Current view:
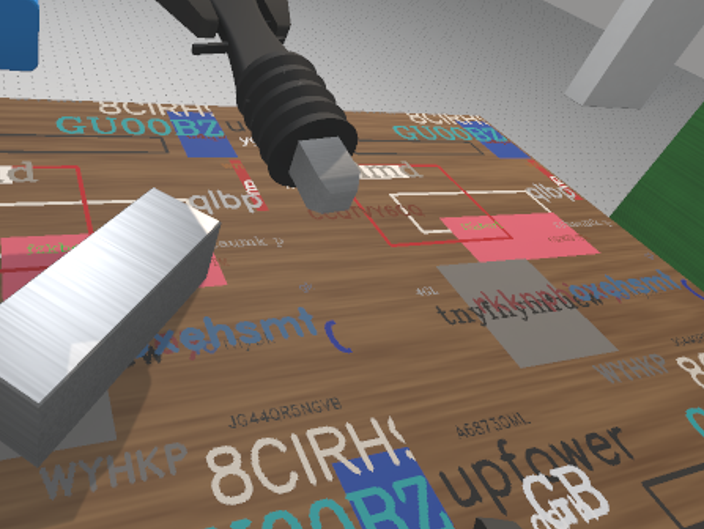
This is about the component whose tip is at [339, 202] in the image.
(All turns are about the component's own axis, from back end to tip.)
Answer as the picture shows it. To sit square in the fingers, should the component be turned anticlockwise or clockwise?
clockwise
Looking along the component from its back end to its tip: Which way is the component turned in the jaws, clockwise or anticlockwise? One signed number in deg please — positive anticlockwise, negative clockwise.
-8
